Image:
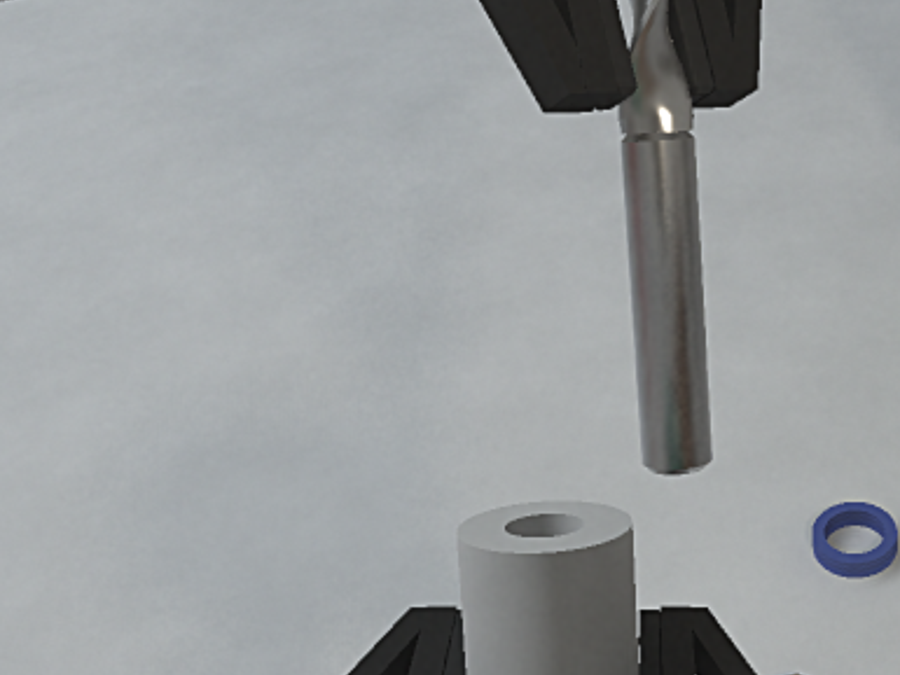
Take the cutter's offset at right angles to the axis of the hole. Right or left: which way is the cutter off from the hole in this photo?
It's off to the right.
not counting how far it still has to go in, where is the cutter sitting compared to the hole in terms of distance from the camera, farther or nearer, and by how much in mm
nearer, 2.3 mm
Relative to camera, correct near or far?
Far
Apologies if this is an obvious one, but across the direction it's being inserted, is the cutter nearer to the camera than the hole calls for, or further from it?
nearer
